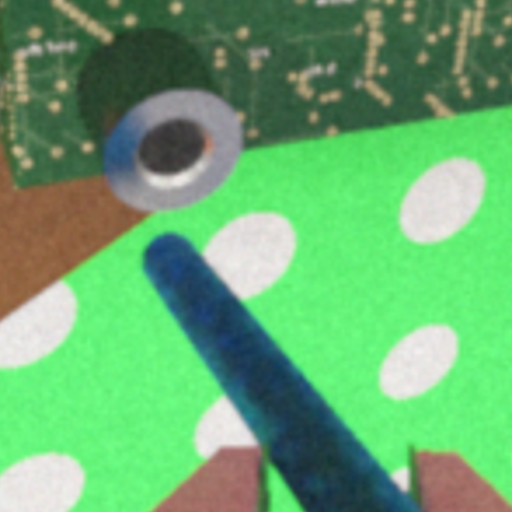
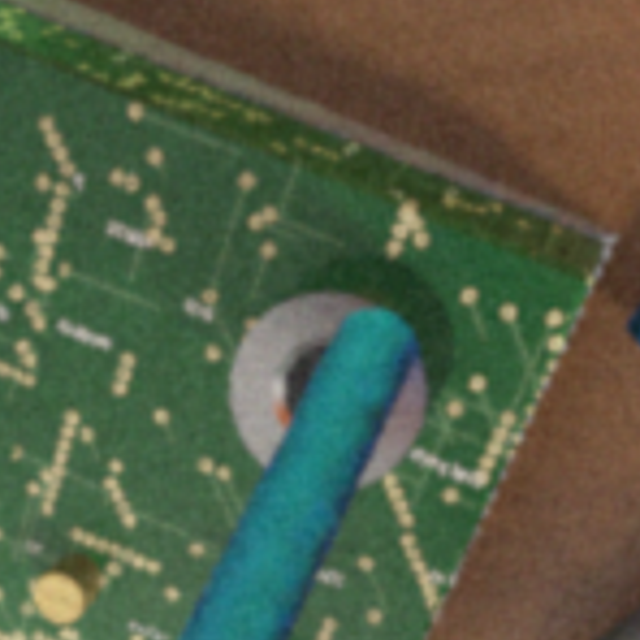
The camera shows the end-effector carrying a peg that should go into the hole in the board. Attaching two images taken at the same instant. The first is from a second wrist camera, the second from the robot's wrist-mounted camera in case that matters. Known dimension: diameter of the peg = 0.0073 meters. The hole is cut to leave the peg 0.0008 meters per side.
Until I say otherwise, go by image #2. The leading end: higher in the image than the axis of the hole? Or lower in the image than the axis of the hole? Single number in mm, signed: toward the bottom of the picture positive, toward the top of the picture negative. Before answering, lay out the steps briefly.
Leading end at (375, 346), hole at (326, 395)
Gap along the axis ≈ 9.8 mm
Pushed straight in, it lands at (396, 318)
Its miss has a component of 83.5 px toward the top of the picture
Scale that way ≈ 10.98 px/mm
Offset = 83.5 / 10.98 = 7.6 mm
Final answer: -7.6
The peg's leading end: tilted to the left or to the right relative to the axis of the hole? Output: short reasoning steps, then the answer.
Leading end at (375, 346)
30 mm back along its center line: (260, 584)
If it were straight, that would be at (292, 457)
The difference has a component of 30.2 px to the left
At about 13.37 px/mm, that's 30.2 / 13.37 = 2.3 mm
Its rear end leans asin(2.3 / 30) = 4° that way, so its leading end points to the right
Final answer: Right
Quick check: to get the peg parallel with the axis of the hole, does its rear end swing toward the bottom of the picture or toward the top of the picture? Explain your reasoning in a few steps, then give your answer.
Leading end at (375, 346)
30 mm back along its center line: (260, 584)
If it were straight, that would be at (292, 457)
The difference has a component of 140.6 px toward the bottom of the picture
At about 13.04 px/mm, that's 140.6 / 13.04 = 10.8 mm
Its rear end leans asin(10.8 / 30) = 21° that way, so its leading end points toward the top of the picture
Final answer: Up
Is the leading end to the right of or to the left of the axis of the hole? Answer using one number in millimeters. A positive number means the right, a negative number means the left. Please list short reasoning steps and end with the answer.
Leading end at (375, 346), hole at (326, 395)
Gap along the axis ≈ 9.8 mm
Pushed straight in, it lands at (396, 318)
Its miss has a component of 63.9 px to the right
Scale that way ≈ 10.71 px/mm
Offset = 63.9 / 10.71 = 6.0 mm
Final answer: 6.0
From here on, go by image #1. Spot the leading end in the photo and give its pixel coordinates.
(168, 259)
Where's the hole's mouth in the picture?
(174, 152)
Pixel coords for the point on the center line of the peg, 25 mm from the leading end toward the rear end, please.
(221, 329)
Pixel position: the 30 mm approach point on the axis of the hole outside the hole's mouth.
(249, 303)
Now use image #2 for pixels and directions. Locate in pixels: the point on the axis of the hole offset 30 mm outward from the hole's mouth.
(242, 503)
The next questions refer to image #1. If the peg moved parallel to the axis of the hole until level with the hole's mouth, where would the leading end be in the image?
(148, 213)
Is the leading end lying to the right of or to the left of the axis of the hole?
Left
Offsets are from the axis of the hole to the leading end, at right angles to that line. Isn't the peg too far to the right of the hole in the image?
No
